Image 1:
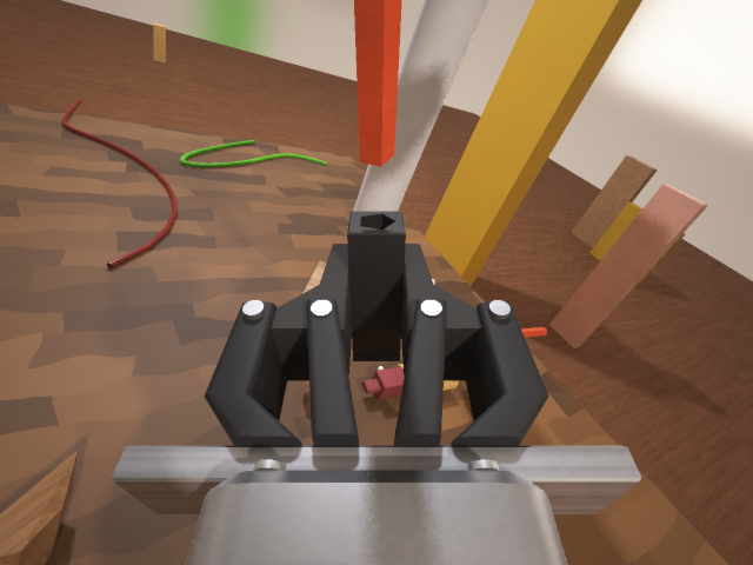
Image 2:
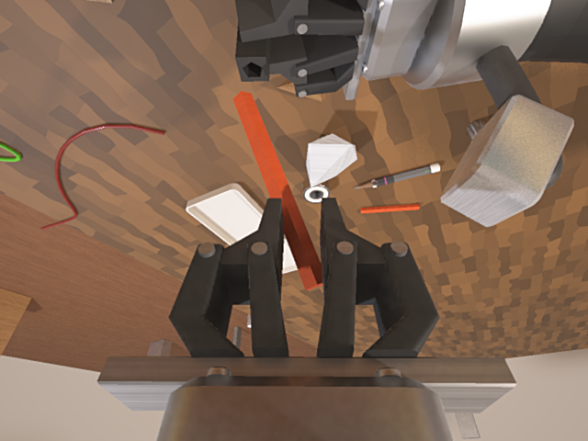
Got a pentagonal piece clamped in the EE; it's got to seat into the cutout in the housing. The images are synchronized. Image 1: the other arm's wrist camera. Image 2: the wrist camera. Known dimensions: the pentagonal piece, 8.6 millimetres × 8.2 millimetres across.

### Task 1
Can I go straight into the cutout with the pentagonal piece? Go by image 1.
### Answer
Not yet. Tilt the pentagonal piece's rear end 21 deg away from the camera, pivoting on its tip. Move the pentagonal piece 4 mm towards the camera. Then guide it straight in.
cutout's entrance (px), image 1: (376, 221)
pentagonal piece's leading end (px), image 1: (375, 155)
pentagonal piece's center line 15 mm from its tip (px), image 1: (375, 94)
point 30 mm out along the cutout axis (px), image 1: (376, 90)
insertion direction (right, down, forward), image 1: [0.00, 0.83, 0.56]
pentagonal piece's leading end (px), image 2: (242, 98)
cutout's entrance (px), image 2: (252, 70)
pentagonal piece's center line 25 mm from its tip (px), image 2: (260, 143)
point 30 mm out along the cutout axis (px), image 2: (249, 125)
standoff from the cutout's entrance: 15 mm
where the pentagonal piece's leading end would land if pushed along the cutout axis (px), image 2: (244, 71)
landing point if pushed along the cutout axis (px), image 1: (375, 214)
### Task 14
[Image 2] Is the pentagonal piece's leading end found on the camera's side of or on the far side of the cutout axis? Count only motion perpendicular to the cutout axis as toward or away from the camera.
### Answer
far side
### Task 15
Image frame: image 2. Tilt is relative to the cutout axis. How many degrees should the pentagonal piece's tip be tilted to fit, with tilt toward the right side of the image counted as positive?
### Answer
20°
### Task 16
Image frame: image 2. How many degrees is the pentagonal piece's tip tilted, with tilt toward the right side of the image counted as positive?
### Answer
-20°
